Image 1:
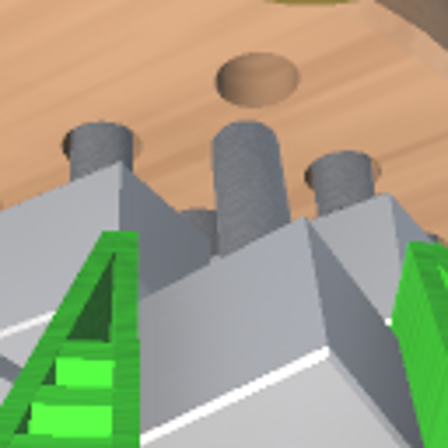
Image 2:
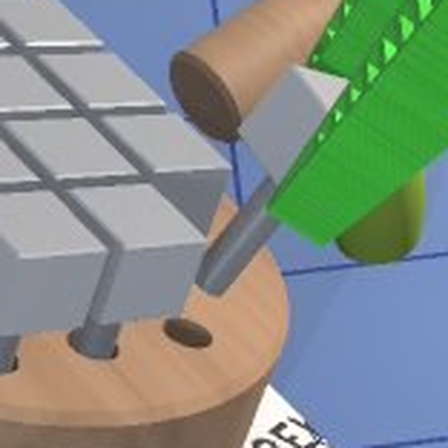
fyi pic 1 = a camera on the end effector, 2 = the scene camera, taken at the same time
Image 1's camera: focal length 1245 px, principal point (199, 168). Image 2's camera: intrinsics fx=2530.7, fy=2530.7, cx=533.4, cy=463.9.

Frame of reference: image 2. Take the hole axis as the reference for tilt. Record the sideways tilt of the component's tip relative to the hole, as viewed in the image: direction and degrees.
Left, 17°
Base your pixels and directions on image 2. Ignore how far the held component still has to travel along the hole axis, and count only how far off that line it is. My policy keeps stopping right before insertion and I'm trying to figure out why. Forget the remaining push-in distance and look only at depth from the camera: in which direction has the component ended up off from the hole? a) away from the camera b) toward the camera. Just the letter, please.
a
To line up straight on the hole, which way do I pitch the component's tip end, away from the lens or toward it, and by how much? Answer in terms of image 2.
Away from the lens, 4°
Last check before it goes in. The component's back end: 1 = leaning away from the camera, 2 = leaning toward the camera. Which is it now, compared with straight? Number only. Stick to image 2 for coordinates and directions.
1
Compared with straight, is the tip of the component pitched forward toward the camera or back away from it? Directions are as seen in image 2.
The tip is pitched forward toward the camera.
